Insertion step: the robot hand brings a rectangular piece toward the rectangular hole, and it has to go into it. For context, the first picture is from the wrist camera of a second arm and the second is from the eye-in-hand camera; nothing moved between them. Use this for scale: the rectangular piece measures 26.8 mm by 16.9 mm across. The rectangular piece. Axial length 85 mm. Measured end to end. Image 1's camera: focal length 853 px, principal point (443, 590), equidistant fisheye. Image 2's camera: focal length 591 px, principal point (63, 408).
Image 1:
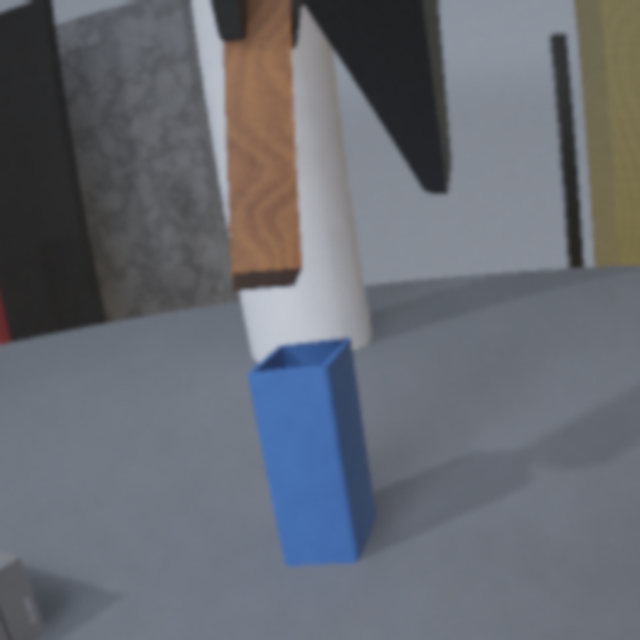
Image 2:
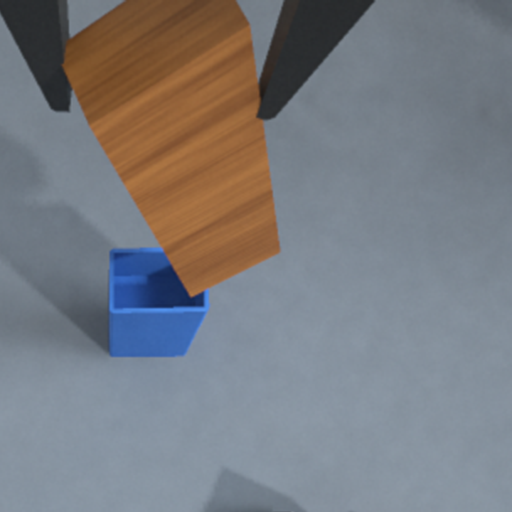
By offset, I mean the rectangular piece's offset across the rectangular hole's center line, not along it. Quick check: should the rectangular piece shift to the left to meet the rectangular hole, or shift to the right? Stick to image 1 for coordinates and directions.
It should shift to the right.

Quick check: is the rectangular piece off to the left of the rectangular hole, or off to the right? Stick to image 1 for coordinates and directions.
It's off to the left.

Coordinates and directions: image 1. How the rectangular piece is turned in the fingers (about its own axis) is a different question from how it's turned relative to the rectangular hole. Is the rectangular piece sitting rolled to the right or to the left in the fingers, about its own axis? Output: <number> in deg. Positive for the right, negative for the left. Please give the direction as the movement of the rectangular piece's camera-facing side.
27

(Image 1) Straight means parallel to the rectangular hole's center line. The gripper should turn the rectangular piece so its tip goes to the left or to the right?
So the tip goes to the right.

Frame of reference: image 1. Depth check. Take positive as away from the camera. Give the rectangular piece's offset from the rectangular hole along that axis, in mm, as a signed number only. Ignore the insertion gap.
-15.1

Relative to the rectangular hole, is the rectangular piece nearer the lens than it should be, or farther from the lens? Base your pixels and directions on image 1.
Nearer

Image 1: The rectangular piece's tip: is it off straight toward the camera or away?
Toward, by 18°.

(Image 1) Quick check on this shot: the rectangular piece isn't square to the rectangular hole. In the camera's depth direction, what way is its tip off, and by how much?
Toward the camera, 18°

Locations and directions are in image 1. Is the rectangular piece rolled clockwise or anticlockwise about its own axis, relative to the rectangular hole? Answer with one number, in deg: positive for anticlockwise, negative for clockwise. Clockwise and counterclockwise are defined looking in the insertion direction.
21

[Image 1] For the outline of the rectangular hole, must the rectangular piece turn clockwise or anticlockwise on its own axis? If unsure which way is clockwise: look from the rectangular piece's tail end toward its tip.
Clockwise
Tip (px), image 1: (265, 280)
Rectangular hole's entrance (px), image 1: (301, 354)
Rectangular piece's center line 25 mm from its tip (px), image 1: (260, 187)
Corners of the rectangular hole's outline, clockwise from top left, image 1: (252, 372), (282, 345), (346, 338), (323, 364)
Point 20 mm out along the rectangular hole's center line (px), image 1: (290, 285)
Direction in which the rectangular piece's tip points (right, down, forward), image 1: [0.07, 0.98, 0.19]
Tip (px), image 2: (222, 250)
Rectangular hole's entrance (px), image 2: (158, 279)
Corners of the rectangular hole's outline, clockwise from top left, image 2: (113, 252), (202, 250), (204, 307), (113, 308)
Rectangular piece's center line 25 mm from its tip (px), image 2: (208, 211)
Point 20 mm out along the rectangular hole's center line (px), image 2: (164, 254)
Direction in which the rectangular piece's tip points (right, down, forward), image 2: [0.39, 0.15, 0.91]
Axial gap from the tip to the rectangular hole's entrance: 24.5 mm
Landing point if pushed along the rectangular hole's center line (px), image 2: (208, 282)
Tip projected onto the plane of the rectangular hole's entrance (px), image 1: (280, 370)

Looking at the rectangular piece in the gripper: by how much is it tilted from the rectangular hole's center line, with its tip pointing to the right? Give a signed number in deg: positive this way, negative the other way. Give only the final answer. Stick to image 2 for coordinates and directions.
17

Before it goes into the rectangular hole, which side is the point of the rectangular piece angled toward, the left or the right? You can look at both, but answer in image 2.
It's angled toward the right.
